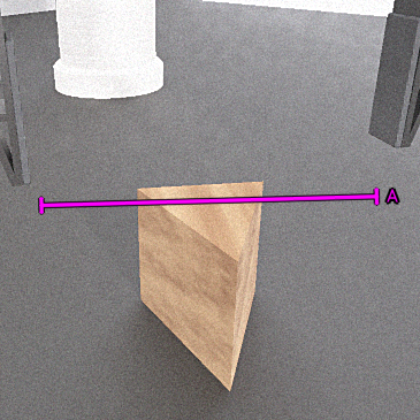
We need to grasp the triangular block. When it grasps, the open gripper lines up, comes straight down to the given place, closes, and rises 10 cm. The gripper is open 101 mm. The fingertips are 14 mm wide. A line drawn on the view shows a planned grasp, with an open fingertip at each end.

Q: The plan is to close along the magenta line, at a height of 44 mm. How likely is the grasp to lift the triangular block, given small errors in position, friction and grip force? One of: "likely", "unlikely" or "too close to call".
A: unlikely
